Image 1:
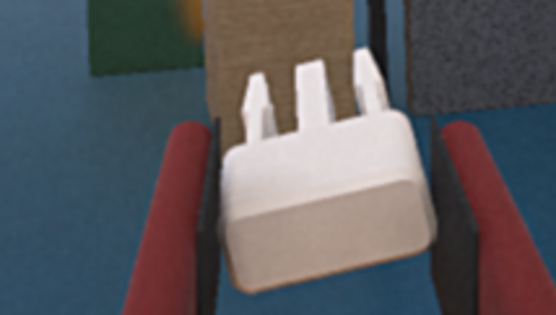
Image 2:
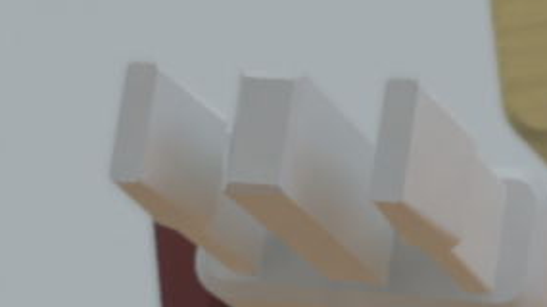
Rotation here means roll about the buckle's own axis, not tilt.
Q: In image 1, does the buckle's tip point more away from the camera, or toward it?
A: Away

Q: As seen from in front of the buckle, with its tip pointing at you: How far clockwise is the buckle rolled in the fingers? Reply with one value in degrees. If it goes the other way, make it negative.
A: +13.7
